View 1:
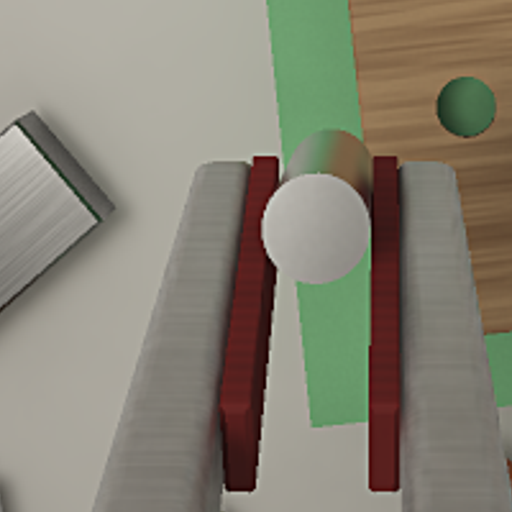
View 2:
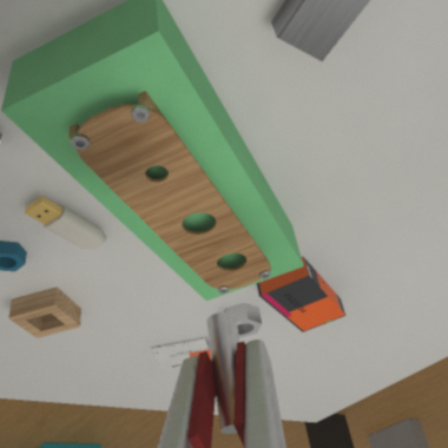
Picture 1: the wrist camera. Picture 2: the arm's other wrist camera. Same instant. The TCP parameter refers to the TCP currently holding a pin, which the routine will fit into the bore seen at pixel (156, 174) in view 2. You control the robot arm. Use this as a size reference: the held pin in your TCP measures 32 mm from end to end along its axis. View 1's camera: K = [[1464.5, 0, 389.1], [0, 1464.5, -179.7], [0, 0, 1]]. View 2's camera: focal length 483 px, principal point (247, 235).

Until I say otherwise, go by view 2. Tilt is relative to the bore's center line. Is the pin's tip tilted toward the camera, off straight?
Yes.

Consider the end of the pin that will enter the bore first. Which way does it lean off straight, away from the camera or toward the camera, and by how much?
Toward the camera, 2°

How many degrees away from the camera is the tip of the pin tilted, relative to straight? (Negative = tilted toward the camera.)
-2°

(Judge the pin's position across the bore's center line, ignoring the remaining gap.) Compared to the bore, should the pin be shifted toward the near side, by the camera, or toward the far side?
Toward the far side, 3.7 mm.

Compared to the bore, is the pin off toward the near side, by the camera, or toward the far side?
Toward the near side, 3.7 mm.

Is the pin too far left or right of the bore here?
right

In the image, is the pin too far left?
No

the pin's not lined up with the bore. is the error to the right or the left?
to the right
